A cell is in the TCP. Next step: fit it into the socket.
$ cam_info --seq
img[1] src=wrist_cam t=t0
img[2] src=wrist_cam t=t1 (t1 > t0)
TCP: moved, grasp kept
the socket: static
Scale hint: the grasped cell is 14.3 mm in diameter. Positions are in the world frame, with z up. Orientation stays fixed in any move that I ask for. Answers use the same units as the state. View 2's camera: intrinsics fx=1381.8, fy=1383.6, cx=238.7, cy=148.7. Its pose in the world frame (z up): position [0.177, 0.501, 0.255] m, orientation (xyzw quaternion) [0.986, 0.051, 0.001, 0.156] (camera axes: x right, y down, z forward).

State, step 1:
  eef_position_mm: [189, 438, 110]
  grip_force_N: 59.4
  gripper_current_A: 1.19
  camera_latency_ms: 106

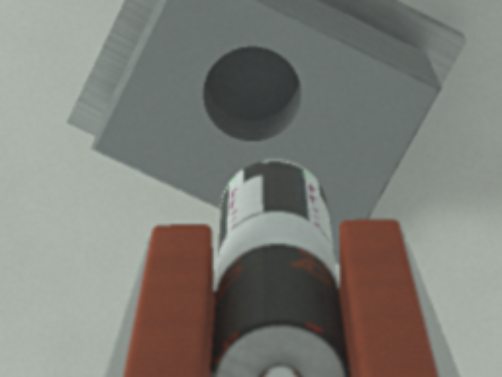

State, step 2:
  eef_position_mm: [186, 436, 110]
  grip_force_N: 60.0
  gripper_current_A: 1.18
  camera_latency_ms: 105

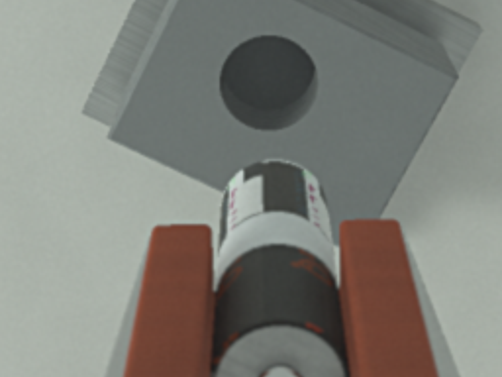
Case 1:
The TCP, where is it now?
[186, 436, 110]
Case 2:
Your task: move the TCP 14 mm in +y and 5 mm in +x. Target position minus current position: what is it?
[5, 14, 0]
